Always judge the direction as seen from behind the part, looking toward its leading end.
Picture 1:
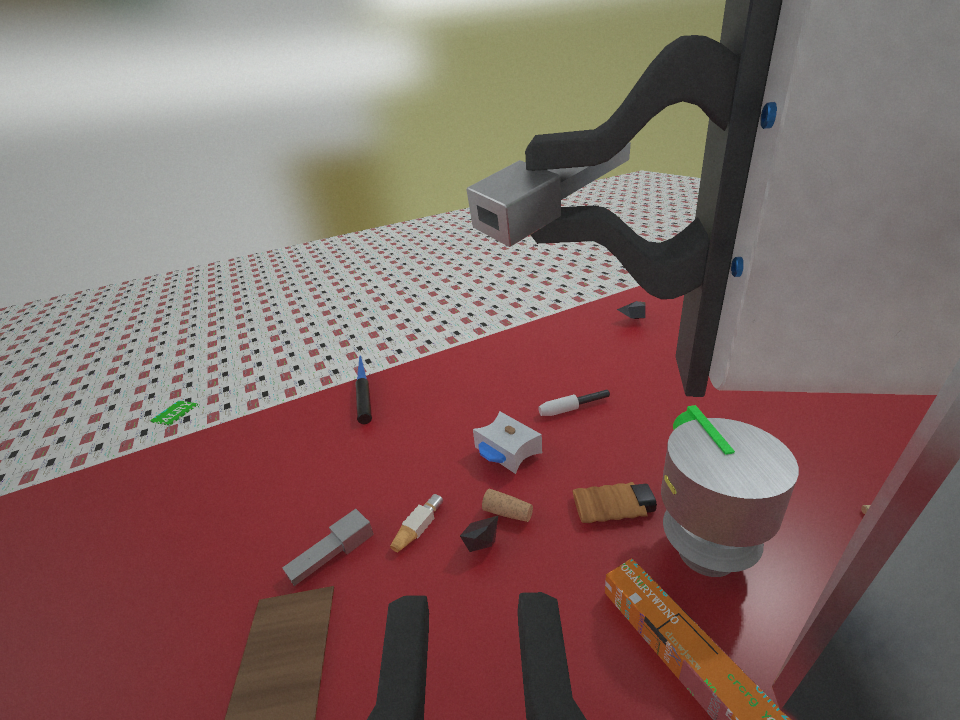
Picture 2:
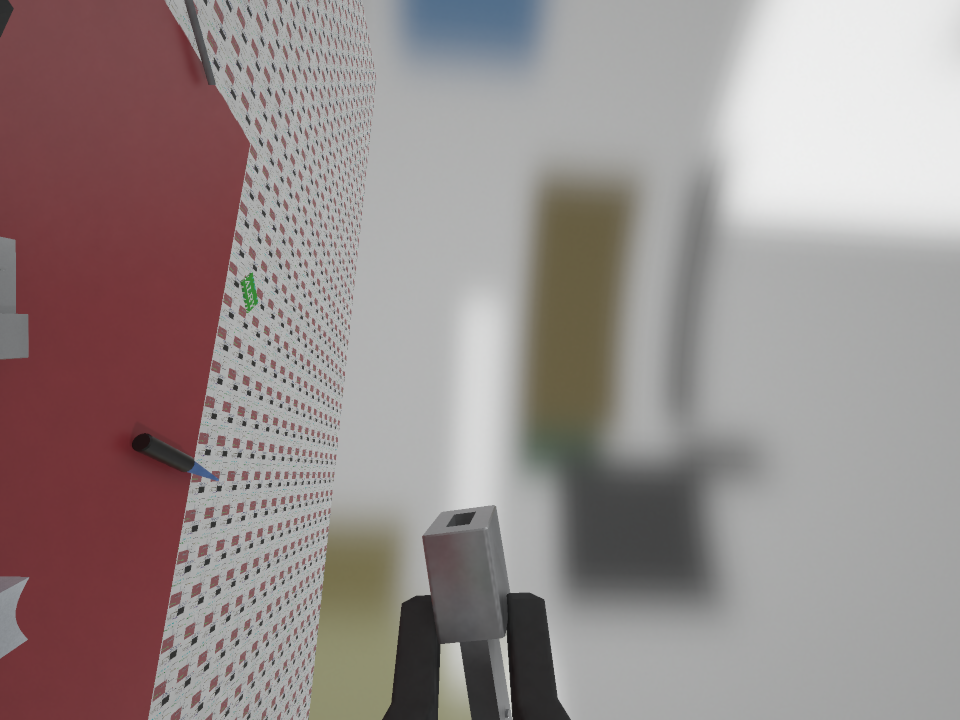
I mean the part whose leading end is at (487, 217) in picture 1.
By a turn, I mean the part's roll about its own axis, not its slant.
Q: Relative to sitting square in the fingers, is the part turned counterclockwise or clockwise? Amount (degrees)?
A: counterclockwise, 9°
